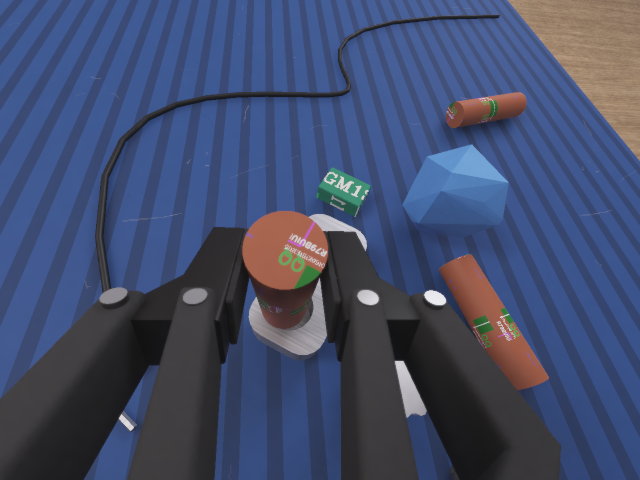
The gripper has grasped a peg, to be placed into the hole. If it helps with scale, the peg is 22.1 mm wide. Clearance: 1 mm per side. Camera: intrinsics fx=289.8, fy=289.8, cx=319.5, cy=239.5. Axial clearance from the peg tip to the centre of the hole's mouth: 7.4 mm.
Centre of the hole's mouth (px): (290,306)
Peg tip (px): (284,305)
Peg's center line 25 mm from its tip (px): (284,293)
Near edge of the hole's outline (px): (288,330)
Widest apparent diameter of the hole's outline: 47 px
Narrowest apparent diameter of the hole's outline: 46 px
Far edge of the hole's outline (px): (291,284)
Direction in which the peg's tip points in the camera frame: [-0.12, 0.41, 0.91]
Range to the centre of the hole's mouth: 15.4 cm
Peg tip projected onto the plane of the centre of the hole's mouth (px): (284,309)
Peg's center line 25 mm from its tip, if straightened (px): (285,288)
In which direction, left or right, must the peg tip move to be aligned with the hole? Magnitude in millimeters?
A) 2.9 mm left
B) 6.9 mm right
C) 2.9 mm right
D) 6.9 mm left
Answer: C
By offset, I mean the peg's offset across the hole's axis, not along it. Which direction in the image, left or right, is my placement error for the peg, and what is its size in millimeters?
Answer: Left, 2.9 mm
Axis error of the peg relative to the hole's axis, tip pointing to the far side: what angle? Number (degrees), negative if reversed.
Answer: 5
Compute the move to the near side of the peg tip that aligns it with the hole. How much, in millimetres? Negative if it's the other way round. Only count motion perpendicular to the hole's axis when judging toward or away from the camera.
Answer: -1.9
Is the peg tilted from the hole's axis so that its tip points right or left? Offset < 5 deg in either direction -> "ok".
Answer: ok
